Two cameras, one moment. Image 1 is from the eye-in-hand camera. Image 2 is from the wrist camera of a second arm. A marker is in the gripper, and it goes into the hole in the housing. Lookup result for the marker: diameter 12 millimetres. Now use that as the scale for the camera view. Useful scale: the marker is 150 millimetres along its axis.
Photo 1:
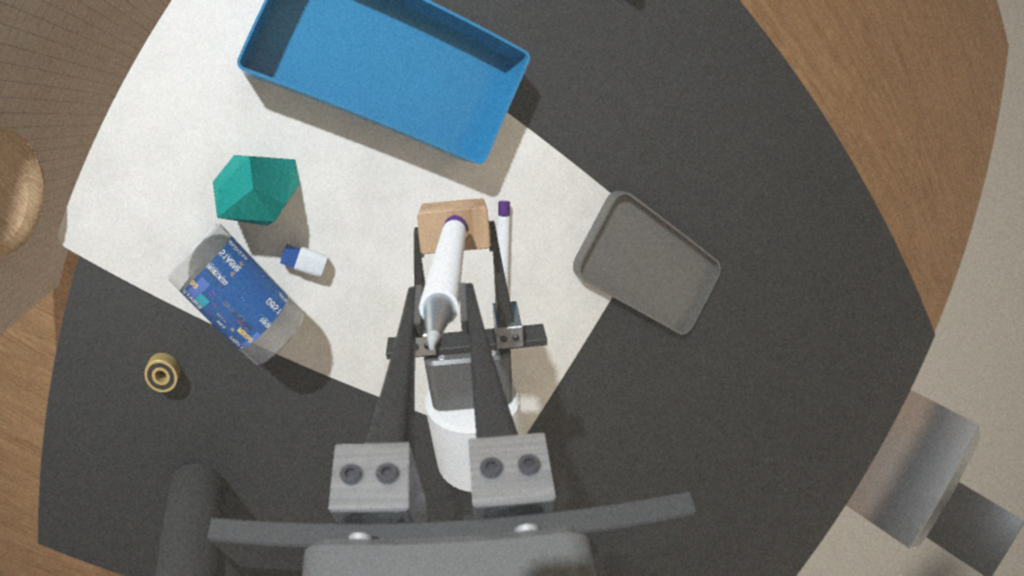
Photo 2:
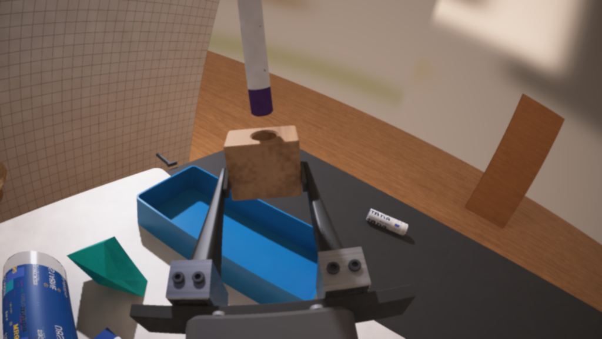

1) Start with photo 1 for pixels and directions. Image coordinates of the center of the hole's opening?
(456, 230)
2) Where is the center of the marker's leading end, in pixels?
(455, 225)
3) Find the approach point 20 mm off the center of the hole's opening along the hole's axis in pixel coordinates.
(456, 239)
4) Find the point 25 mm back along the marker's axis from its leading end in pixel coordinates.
(453, 236)
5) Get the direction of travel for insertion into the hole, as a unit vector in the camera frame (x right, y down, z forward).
[-0.10, -0.32, 0.94]
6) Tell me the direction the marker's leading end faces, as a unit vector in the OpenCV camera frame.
[-0.06, -0.32, 0.94]
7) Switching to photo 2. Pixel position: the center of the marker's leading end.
(262, 113)
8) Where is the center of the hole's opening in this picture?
(264, 135)
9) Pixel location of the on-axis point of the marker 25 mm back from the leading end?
(256, 68)
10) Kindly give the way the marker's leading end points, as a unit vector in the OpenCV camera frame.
[0.07, 0.87, 0.48]
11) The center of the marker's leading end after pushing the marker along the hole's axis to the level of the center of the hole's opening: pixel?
(264, 131)
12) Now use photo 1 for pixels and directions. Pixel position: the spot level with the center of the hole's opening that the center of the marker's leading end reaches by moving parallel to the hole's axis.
(455, 221)
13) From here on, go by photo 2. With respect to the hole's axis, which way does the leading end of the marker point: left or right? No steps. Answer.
Right
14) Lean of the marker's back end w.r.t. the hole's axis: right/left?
Left
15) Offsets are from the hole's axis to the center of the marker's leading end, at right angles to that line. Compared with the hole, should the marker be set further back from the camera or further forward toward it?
Further forward
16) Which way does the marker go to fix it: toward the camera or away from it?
Toward the camera, 5 mm.
